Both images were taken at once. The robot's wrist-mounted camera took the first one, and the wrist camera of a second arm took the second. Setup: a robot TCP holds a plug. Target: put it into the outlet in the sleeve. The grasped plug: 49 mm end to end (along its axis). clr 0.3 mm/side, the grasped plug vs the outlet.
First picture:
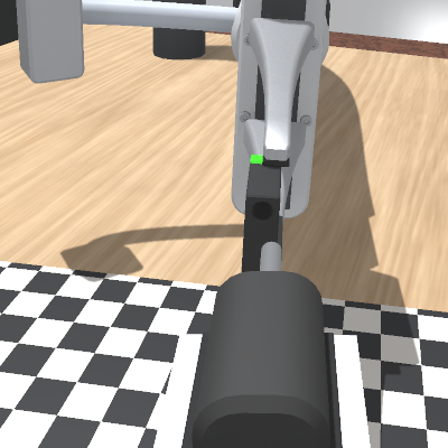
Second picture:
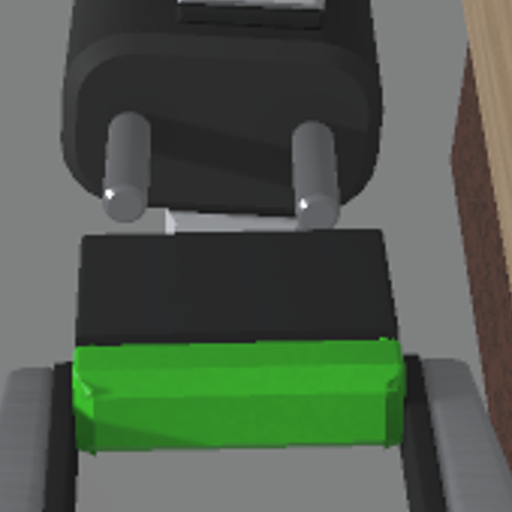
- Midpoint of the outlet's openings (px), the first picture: [259, 246]
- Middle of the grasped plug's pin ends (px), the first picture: [272, 286]
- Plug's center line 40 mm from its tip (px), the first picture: [263, 444]
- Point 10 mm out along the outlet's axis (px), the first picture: [258, 271]
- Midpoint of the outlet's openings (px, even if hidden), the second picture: [232, 268]
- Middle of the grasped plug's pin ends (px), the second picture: [221, 211]
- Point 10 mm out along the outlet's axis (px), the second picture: [229, 213]
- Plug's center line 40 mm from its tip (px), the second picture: [221, 32]
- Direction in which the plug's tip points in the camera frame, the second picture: [0.00, 0.56, -0.83]
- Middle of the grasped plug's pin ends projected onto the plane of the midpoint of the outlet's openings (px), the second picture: [225, 299]
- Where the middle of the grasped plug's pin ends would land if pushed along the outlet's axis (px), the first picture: [273, 245]
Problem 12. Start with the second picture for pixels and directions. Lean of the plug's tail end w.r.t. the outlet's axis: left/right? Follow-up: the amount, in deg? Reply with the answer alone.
Right, 1.2°
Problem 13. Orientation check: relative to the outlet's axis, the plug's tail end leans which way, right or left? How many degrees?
Right, 1.2°
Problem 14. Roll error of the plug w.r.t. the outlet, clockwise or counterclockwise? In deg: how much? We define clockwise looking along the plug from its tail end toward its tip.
Counterclockwise, 4.1°
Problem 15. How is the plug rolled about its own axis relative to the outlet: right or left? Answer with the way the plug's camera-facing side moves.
Right
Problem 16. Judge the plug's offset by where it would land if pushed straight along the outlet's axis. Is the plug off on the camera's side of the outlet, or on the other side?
the other side
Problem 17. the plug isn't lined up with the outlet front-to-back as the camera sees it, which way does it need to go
forward, toward the camera
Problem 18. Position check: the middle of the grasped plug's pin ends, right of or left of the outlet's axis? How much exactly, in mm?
Left, 0.8 mm
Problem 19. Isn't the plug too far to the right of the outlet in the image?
No
